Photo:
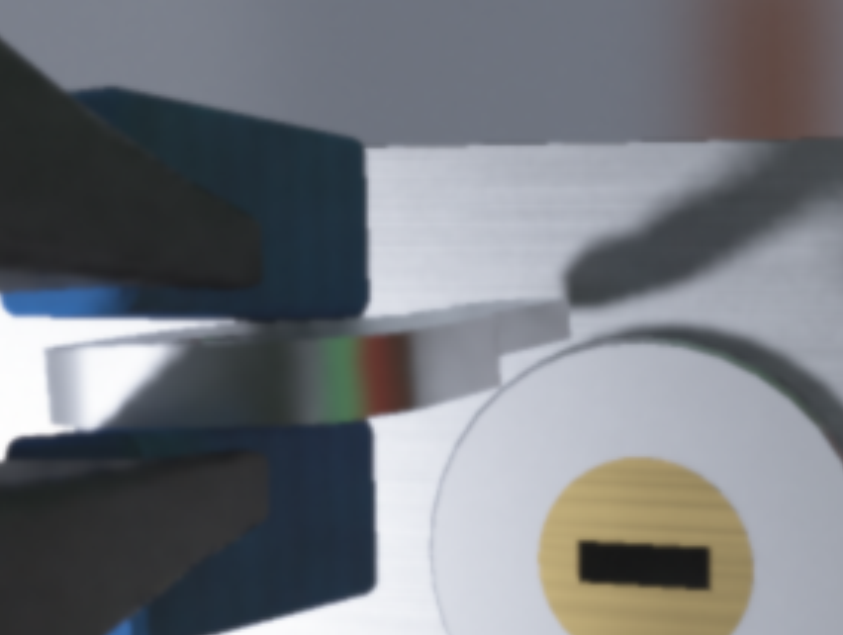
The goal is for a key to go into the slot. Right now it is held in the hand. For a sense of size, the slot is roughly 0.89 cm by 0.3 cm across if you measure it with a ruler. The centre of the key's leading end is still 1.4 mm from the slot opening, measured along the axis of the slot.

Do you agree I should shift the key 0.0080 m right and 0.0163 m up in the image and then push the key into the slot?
Not yet. That move goes the wrong way. Tilt the key's rear end 4.8° right, pivoting on its tip. Turn it 3.4° clockwise, as seen from its rear end. Shift the key 0.0080 m right and 0.0163 m down in the image. Then slide it straight in.
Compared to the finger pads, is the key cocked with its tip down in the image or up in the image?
Up
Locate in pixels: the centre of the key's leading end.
(523, 318)
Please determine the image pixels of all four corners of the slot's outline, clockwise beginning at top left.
(577, 539), (711, 546), (711, 591), (578, 582)
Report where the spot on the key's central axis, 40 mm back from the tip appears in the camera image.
(210, 379)
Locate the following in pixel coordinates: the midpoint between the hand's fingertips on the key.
(315, 367)
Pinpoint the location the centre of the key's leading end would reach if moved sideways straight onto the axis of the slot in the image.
(639, 569)
